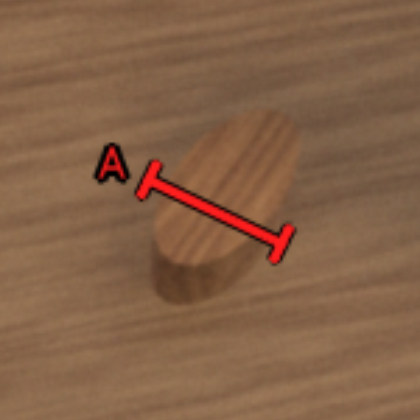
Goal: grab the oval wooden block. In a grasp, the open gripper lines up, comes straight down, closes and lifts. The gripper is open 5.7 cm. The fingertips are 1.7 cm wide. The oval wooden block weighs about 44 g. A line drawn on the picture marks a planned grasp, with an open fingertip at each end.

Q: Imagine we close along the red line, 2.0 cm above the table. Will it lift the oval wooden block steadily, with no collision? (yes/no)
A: yes
